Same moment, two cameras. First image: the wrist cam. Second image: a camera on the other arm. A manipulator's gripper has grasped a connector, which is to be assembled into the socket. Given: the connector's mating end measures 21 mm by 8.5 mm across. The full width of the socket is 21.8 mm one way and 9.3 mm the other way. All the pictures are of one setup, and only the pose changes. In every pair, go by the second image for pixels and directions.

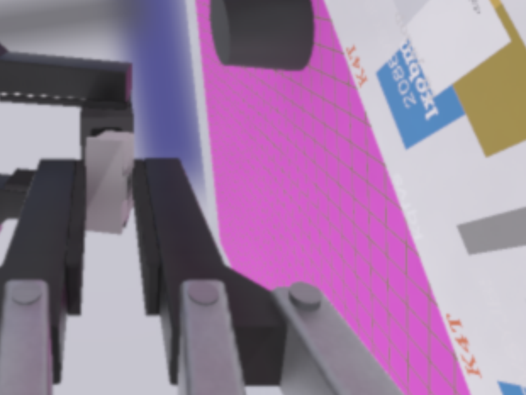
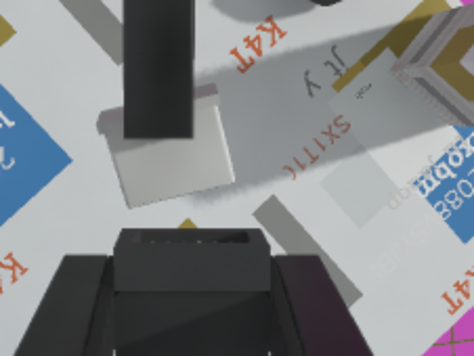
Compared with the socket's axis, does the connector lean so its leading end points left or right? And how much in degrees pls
right, 14 deg

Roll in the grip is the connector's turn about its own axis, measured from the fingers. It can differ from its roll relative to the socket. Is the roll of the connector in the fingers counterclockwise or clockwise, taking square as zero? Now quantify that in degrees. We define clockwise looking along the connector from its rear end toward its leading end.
clockwise, 2 deg

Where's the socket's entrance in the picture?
(191, 236)

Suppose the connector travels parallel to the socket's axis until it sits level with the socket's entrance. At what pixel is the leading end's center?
(180, 233)

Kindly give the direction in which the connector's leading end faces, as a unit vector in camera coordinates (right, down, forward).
[0.25, 0.91, 0.33]

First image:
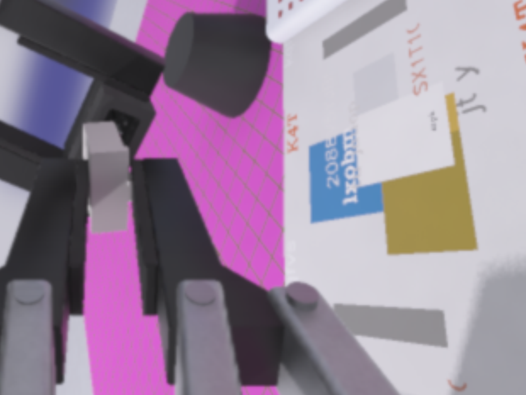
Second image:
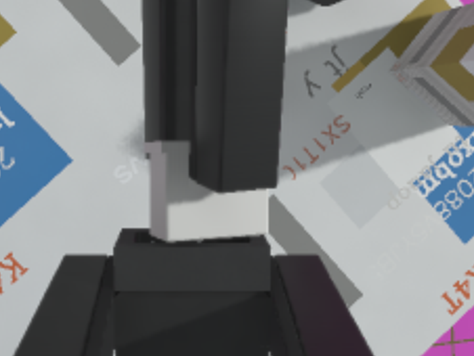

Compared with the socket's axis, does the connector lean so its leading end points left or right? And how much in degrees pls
0 deg

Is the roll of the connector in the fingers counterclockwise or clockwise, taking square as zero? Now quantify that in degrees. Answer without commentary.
0 deg

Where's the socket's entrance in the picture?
(191, 236)

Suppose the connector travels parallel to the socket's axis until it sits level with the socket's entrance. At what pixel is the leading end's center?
(209, 239)

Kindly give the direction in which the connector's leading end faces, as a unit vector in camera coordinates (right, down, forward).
[0.01, 1.00, 0.03]
